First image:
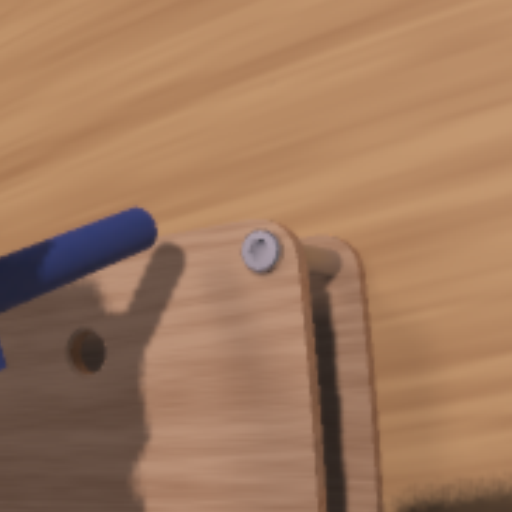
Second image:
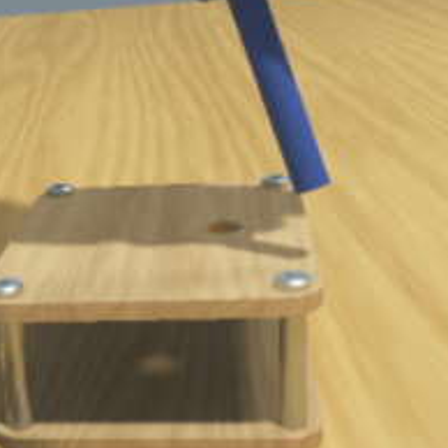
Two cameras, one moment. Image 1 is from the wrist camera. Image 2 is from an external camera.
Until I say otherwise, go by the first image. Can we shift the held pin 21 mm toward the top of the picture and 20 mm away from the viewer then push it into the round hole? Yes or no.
No. That move goes the wrong way. Tilt the held pin's tail end 19 degrees toward the top of the picture and 4 degrees toward the viewer, pivoting on its leading end. Move the held pin 21 mm toward the bottom of the picture and 20 mm away from the viewer. Then guide it straight in.
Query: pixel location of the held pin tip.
(139, 228)
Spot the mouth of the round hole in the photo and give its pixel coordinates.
(85, 352)
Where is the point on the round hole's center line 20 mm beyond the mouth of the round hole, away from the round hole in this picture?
(11, 355)
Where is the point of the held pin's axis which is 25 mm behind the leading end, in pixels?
(27, 273)
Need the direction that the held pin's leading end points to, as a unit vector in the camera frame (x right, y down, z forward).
[0.66, -0.33, 0.68]
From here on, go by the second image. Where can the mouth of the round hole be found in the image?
(221, 226)
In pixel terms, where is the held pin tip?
(312, 187)
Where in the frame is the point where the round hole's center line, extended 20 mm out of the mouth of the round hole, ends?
(218, 135)
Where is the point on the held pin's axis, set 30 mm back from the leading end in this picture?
(259, 35)
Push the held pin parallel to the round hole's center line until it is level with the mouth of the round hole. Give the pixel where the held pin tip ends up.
(312, 259)
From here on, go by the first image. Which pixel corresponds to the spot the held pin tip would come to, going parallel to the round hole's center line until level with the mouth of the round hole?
(186, 236)
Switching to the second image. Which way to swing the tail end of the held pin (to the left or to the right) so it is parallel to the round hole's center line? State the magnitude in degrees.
Right, 18 degrees
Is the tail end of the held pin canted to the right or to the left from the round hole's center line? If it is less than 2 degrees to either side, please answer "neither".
Left
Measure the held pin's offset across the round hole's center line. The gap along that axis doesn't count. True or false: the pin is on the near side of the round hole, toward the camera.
True
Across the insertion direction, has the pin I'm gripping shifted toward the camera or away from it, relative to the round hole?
It has shifted toward the camera.
